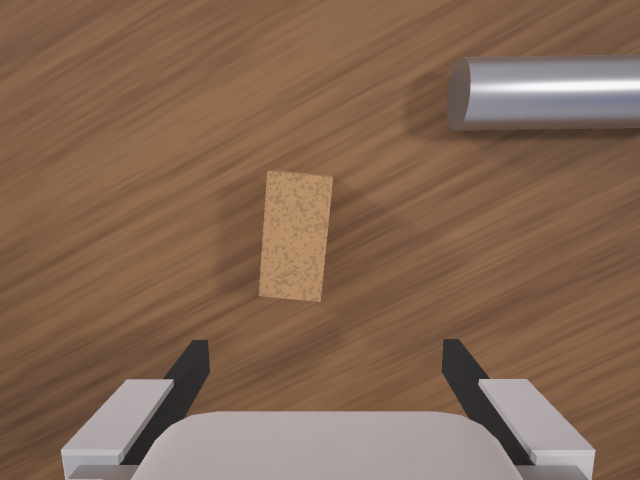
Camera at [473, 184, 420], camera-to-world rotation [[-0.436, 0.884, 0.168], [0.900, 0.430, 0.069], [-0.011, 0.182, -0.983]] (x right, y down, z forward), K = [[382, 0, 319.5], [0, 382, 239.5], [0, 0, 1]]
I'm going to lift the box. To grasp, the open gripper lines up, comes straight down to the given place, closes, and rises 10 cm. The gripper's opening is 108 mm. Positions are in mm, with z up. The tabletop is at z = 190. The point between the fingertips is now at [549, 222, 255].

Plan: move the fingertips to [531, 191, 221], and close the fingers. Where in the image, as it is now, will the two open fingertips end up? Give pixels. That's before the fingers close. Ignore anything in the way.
[188, 274] and [388, 273]

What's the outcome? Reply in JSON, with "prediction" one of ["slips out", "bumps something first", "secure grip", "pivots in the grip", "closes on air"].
{"prediction": "secure grip"}

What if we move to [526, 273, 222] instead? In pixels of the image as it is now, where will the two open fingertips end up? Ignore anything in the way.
[328, 330] and [525, 329]

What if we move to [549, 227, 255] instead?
[220, 359] and [451, 358]

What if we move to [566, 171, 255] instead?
[94, 340] and [326, 340]

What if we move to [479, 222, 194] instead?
[285, 207] and [469, 206]
